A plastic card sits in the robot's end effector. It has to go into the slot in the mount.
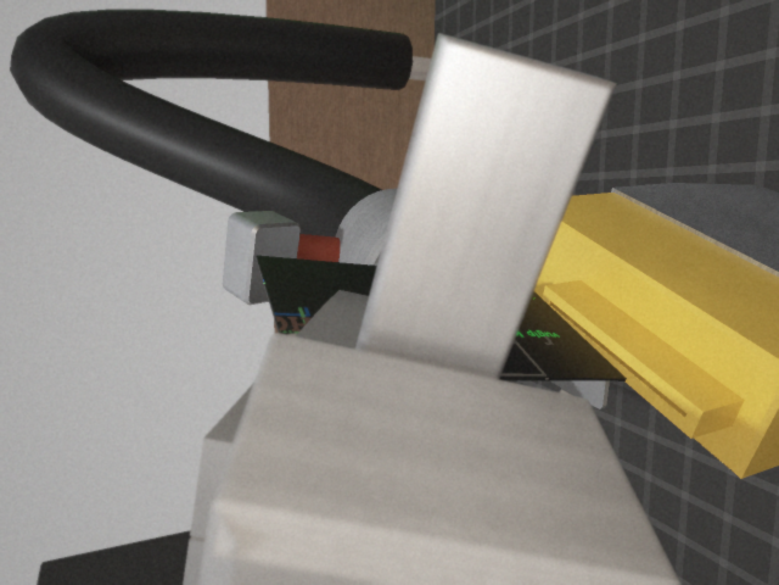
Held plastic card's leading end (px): (566, 323)
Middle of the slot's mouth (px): (608, 351)
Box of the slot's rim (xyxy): [550, 302, 682, 414]
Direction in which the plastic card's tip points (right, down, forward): [0.92, 0.06, 0.40]
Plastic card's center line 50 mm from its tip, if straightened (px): (410, 351)
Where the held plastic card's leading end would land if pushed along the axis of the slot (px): (578, 320)
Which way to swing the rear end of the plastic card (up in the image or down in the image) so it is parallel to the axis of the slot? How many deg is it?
Down, 11 degrees
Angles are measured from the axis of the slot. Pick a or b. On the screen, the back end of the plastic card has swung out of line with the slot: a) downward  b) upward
b
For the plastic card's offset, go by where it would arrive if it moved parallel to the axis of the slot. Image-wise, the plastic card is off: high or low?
High
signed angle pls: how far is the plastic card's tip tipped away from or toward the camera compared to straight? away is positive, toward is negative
+3°
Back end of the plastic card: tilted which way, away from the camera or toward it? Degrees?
Toward the camera, 3°
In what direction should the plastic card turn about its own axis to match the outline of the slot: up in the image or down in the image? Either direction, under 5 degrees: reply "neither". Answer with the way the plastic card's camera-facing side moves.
neither
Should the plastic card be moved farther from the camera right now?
No
